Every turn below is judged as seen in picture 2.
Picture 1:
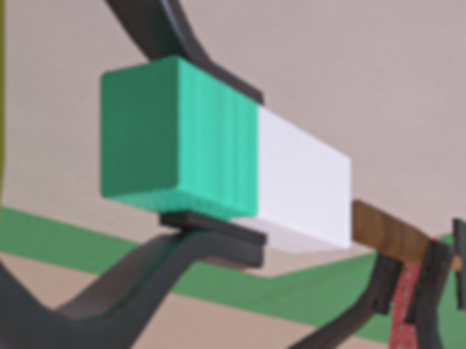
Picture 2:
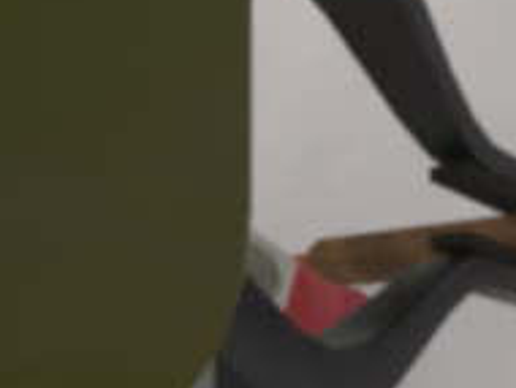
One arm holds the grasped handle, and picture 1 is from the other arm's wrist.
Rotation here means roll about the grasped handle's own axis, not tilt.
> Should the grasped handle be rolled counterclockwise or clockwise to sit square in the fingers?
Counterclockwise

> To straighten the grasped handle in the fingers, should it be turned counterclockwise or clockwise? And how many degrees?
22° counterclockwise

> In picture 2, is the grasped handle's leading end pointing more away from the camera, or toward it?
Away

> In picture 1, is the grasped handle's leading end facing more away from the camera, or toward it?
Toward
